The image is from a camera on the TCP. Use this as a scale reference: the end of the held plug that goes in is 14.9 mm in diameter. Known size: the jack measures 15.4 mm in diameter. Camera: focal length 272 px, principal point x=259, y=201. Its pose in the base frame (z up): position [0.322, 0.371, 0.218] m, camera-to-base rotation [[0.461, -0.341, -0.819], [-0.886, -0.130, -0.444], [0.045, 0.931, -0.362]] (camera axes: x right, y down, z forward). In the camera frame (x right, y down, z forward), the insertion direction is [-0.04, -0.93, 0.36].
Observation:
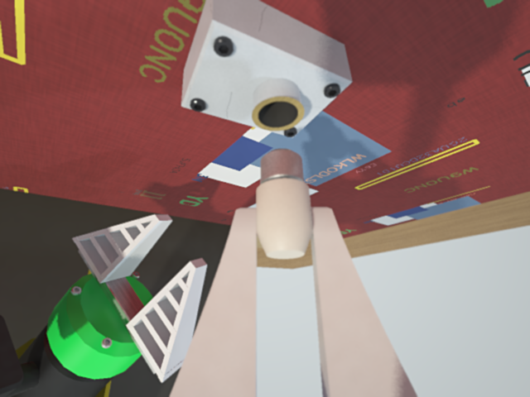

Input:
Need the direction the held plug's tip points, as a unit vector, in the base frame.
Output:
[-0.03, -0.06, -1.00]
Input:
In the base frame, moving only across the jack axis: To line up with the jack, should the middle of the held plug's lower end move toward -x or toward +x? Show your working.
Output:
Move to the right ≈ 0.2 mm, along [0.56, -0.83, 0.00]
Move away from the viewer ≈ -1.5 mm, along [-0.83, -0.56, 0.00]
x: 0.2 × 0.56 + -1.5 × -0.83 = 1.4 mm
So: +x
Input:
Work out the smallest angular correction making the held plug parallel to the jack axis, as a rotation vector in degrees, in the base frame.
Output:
[4, -2, 0]
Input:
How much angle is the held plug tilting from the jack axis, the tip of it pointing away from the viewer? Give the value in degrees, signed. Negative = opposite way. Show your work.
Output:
If it were straight, the held plug would be seen about 60° from end-on
It's seen about 56° from end-on
Its rear end leans 60 - 56 = 4° toward the viewer, so its tip points away from the viewer
So: 4
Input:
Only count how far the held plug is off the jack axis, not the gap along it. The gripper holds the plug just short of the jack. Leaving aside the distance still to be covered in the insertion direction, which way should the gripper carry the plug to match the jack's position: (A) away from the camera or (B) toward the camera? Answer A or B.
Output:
B
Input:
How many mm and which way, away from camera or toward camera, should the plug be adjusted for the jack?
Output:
1.5 mm toward the camera.
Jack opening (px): x=277, y=115
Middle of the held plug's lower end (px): x=281, y=156
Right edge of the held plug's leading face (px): x=295, y=155
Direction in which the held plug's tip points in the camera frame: [0.00, -0.91, 0.41]
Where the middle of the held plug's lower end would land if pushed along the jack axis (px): x=277, y=117
